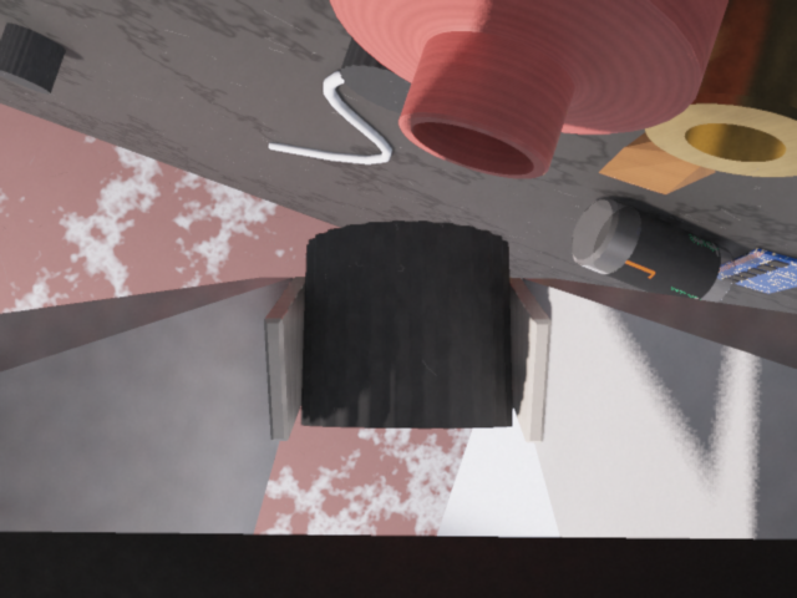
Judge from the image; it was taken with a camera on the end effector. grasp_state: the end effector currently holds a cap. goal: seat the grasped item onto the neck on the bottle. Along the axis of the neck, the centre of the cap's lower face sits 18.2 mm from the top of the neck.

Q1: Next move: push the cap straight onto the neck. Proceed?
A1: Not yet. Swing the cap's back end 18° to the left and 9° further from the camera, pivoting on its leading end. Move the cap 4.6 mm to the right. Then slide it straight on.

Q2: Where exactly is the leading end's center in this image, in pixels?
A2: (407, 249)

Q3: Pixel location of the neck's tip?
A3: (471, 150)

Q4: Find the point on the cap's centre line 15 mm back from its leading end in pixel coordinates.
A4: (407, 344)

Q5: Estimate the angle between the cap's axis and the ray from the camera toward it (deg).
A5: 76

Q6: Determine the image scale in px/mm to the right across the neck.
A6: 6.3

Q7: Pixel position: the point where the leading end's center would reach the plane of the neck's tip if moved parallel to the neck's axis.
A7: (444, 140)

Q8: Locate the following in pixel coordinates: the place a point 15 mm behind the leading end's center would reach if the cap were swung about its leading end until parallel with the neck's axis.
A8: (376, 339)
